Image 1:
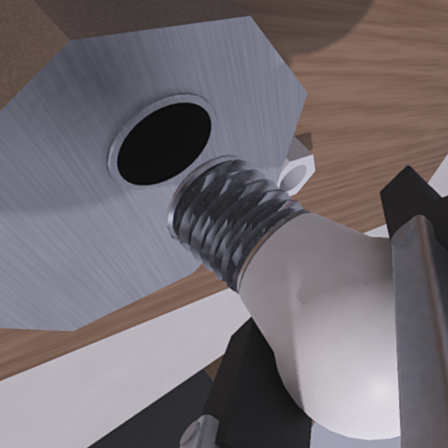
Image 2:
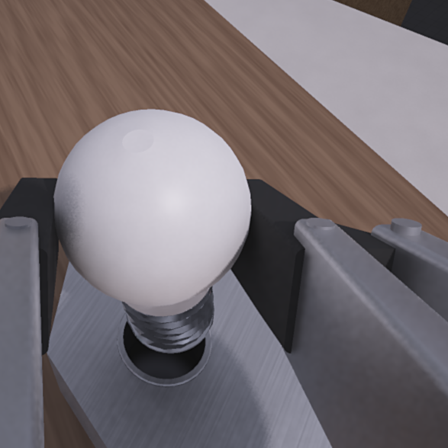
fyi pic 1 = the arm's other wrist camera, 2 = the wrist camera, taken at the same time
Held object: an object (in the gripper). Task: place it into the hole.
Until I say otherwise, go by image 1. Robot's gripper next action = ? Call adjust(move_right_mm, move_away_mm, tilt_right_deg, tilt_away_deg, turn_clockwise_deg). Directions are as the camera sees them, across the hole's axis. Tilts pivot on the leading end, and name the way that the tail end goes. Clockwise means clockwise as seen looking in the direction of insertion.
adjust(1.2, -0.1, -6, 3, 0)
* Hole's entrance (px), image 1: [166, 145]
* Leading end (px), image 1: [207, 196]
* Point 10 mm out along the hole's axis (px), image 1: [190, 170]
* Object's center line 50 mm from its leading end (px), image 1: [361, 325]
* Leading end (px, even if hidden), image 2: [169, 312]
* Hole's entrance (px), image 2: [163, 337]
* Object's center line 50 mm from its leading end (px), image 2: [151, 215]
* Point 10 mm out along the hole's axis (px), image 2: [165, 324]
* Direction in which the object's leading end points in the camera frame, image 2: [0.18, 0.64, 0.75]
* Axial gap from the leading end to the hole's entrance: 18.7 mm
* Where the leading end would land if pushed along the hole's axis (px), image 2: [167, 338]
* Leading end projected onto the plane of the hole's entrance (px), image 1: [163, 148]

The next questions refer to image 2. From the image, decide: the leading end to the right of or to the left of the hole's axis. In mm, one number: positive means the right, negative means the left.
+1.2
